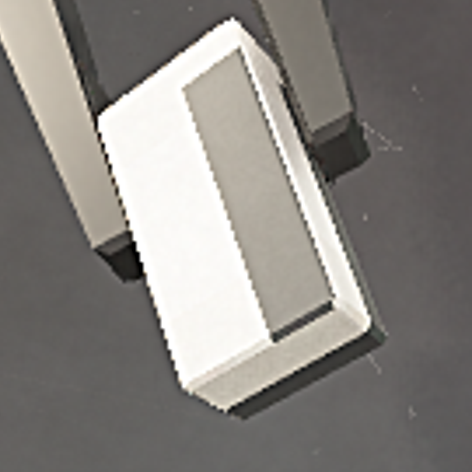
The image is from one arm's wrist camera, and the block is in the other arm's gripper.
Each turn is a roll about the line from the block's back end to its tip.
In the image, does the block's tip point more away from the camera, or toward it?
Toward
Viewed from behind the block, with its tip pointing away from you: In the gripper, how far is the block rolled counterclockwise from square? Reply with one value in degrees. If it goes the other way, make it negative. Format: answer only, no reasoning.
-10
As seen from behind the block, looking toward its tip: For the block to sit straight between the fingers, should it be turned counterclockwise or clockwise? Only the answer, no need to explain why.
Counterclockwise
